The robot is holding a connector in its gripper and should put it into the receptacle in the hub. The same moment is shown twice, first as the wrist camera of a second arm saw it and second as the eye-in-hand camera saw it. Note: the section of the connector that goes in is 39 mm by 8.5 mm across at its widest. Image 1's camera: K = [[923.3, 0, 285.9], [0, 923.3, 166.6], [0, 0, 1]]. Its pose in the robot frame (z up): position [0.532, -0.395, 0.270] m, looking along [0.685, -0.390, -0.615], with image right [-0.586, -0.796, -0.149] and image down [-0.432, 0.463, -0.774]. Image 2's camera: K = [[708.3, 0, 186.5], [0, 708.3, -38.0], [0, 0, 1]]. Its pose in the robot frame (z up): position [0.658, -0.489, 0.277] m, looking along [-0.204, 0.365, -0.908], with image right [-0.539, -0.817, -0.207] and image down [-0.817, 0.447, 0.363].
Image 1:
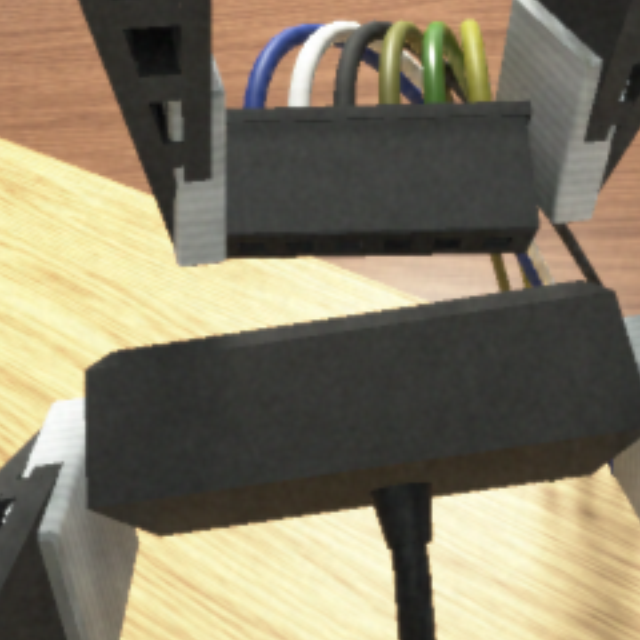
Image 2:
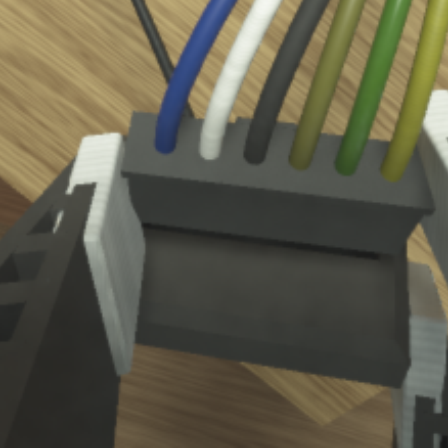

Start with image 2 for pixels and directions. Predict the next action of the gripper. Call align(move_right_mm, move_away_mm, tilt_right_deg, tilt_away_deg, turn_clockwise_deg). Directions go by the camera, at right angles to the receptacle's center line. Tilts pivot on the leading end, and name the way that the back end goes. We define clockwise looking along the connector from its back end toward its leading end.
align(-1.0, 4.2, -7, 2, 3)
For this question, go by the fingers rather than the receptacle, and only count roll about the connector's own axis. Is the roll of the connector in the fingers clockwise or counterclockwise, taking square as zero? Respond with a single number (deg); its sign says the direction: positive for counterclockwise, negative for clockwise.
-11
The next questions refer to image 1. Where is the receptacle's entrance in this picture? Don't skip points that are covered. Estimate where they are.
(376, 350)
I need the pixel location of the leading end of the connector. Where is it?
(373, 245)
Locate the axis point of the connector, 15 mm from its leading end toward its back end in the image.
(368, 136)
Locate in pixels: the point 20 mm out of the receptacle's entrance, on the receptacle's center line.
(351, 201)
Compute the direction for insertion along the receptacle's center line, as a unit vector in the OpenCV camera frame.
[0.12, 0.88, -0.45]
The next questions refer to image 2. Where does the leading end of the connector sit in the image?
(264, 210)
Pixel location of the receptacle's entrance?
(258, 217)
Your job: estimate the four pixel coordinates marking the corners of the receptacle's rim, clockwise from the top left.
(150, 179), (379, 207), (379, 260), (139, 227)
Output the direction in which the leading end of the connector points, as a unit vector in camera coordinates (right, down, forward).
[-0.02, 0.67, 0.74]
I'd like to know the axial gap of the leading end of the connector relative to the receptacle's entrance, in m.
0.0119 m
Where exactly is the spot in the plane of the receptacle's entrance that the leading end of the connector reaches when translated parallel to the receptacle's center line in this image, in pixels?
(265, 242)
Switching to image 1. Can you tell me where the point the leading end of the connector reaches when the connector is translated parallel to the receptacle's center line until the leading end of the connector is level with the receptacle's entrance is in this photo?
(390, 339)
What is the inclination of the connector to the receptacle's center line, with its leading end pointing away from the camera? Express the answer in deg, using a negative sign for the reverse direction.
0
